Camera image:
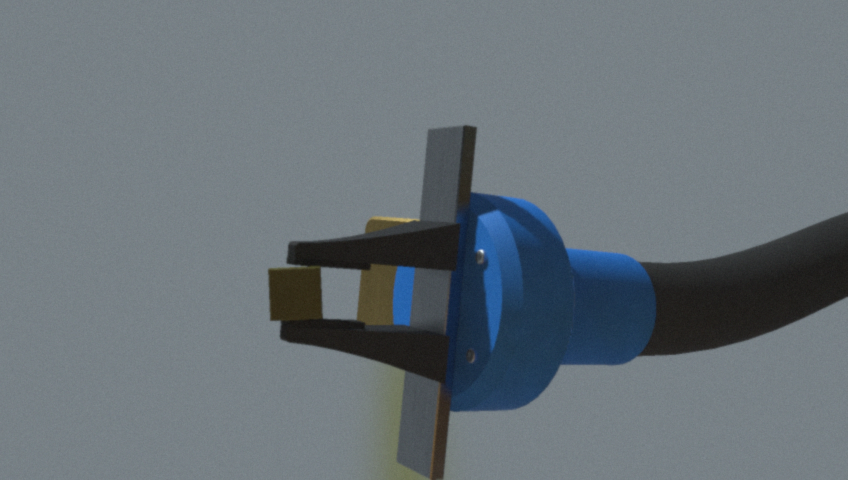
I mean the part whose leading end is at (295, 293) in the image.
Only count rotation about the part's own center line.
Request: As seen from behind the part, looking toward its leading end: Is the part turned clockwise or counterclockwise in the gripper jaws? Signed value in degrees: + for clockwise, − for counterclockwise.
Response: 7.6

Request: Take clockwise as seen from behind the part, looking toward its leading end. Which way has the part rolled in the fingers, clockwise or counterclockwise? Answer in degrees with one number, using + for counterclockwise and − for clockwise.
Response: -7.6
